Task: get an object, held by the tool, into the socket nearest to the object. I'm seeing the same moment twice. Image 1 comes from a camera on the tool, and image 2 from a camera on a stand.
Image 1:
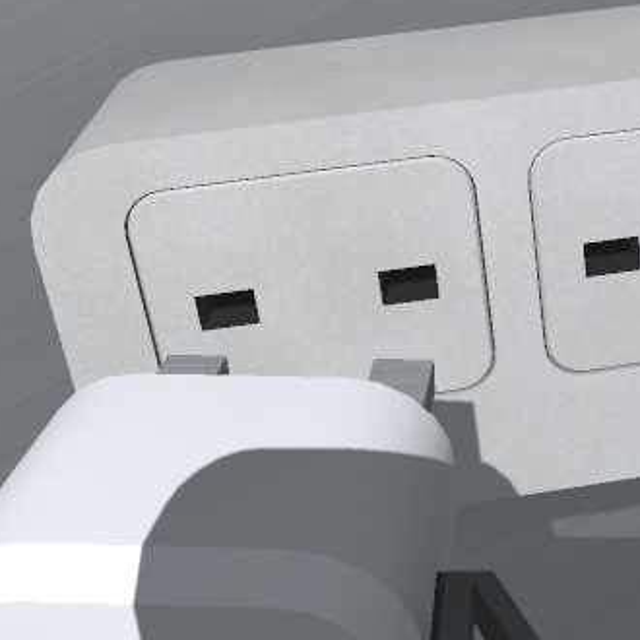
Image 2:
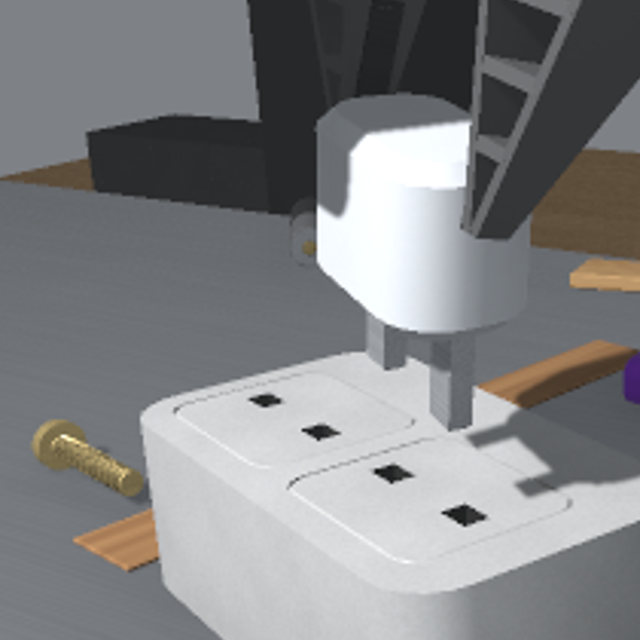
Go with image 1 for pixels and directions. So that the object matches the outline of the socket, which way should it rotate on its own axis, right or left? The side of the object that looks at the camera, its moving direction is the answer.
Left
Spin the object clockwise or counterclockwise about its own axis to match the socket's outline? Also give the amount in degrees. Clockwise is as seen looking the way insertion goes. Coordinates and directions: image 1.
Counterclockwise, 5°
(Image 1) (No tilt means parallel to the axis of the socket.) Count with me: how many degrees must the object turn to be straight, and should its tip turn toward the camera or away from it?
3 degrees, away from the camera.
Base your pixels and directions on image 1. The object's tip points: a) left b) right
b
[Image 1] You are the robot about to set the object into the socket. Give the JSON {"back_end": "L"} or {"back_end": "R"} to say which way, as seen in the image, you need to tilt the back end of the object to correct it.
{"back_end": "R"}
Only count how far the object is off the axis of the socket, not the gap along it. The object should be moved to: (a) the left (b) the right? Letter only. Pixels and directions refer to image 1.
b
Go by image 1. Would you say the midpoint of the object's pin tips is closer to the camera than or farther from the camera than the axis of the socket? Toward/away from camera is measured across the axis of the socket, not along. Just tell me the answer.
Closer
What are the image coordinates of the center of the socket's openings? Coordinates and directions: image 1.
(318, 297)
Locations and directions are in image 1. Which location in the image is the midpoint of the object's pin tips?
(303, 370)
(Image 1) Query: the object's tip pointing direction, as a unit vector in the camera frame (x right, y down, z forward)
[0.04, -0.39, 0.92]
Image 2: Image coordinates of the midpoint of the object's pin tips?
(417, 391)
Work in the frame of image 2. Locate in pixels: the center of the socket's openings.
(427, 493)
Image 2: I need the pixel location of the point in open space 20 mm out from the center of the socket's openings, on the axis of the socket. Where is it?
(418, 377)
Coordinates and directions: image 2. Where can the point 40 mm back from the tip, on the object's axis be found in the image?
(423, 146)
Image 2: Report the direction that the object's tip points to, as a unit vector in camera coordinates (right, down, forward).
[-0.08, 0.90, 0.43]
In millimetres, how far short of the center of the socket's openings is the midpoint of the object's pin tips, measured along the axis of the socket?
18.0 mm
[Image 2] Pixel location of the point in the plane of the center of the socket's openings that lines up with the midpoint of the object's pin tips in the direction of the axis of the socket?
(425, 496)
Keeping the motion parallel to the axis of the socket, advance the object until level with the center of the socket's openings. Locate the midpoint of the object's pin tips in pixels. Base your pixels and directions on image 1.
(312, 292)
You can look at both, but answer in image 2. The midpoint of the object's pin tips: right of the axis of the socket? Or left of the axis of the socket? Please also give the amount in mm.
Left, 0.4 mm
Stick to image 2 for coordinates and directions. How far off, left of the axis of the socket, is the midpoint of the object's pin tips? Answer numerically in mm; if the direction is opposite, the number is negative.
0.4
